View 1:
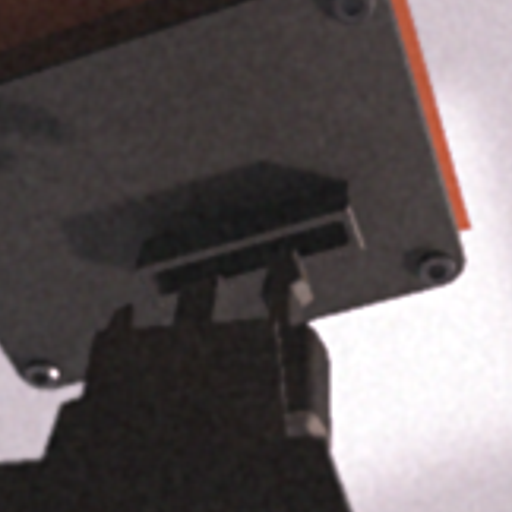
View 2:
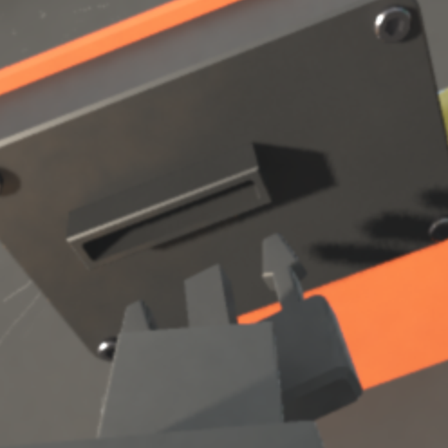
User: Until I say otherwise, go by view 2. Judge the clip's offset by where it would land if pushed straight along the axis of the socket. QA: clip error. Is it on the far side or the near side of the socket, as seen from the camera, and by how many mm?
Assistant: Far side, 3 mm

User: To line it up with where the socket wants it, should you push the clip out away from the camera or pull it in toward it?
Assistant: Pull in

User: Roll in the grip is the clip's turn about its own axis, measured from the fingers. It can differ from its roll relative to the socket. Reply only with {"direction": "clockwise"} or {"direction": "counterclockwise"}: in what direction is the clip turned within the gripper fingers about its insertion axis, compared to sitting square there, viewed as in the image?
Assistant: {"direction": "counterclockwise"}

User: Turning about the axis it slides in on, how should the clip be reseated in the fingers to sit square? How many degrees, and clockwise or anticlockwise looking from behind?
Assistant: 23 degrees clockwise

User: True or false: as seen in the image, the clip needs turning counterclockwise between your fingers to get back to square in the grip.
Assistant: False

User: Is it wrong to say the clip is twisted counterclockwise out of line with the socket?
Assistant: No

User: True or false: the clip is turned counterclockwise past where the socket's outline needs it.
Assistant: True

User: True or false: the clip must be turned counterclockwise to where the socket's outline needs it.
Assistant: False

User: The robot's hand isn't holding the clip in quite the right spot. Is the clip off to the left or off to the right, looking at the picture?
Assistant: It's off to the right.

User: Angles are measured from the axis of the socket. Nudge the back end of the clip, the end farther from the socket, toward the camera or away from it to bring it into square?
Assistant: Away from it
